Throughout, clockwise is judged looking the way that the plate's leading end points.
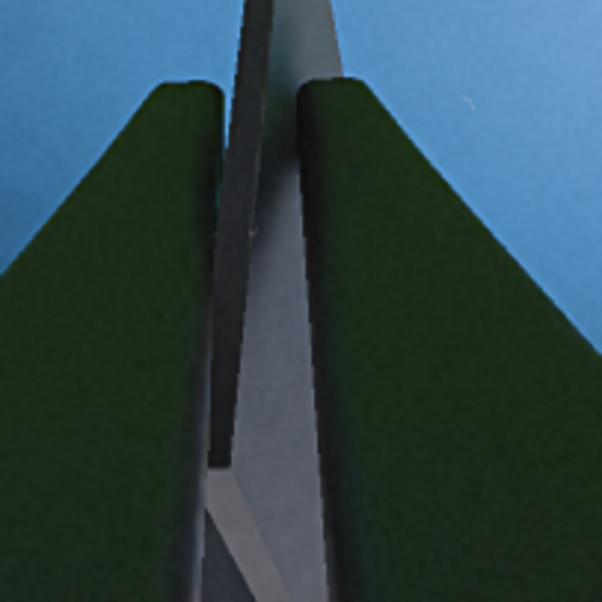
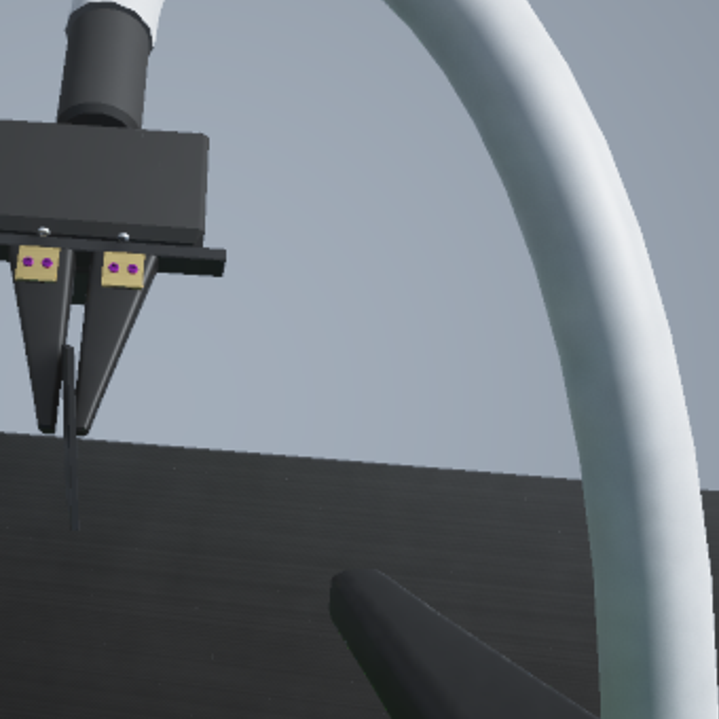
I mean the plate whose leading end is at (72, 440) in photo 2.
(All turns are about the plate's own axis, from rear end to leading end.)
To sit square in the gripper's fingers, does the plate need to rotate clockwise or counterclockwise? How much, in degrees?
counterclockwise, 5.1 degrees
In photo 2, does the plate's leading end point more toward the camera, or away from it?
toward
